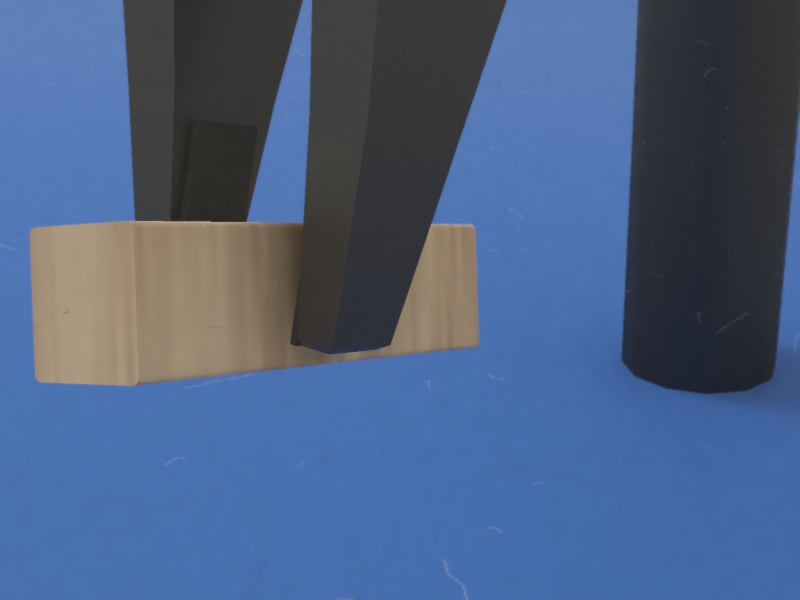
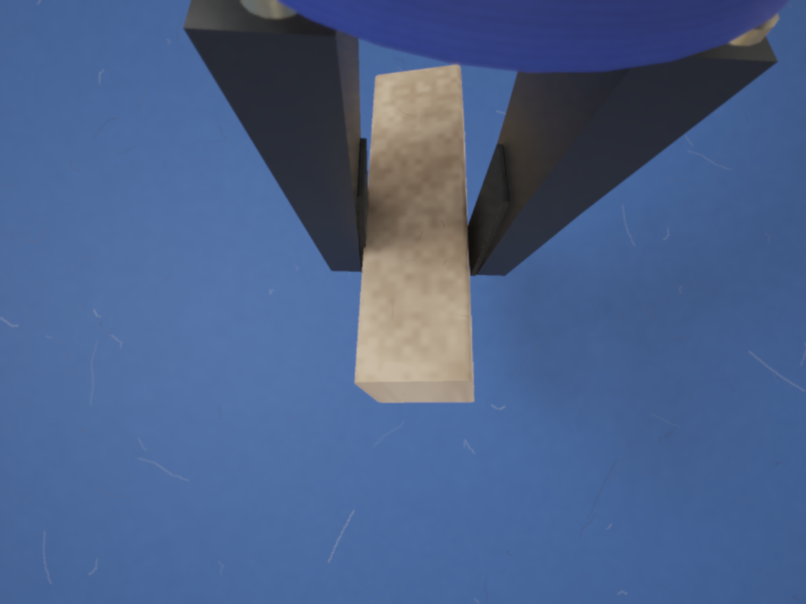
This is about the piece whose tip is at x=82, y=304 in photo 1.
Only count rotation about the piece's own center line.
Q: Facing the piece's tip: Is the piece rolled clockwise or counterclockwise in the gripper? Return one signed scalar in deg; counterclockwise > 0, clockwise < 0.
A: 13.3
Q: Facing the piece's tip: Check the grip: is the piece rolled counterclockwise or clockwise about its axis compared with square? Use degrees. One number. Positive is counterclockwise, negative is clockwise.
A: 13.3
